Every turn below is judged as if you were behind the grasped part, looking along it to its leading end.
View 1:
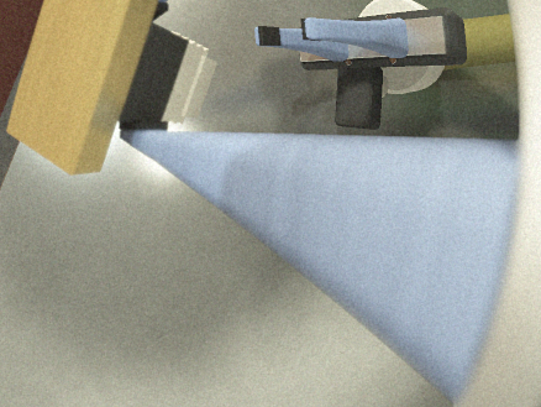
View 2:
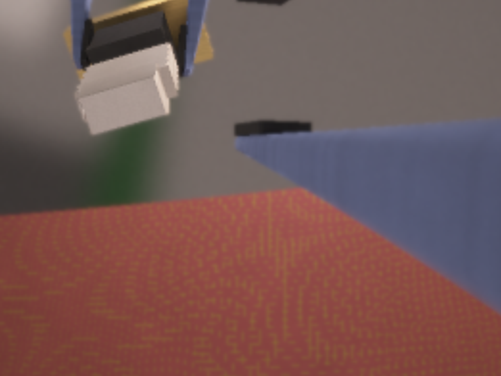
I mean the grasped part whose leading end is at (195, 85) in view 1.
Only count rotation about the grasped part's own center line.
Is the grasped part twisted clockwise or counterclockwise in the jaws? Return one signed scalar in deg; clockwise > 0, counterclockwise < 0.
21
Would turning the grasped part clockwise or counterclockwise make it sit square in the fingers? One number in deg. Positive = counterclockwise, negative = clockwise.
21
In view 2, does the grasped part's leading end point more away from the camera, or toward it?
toward
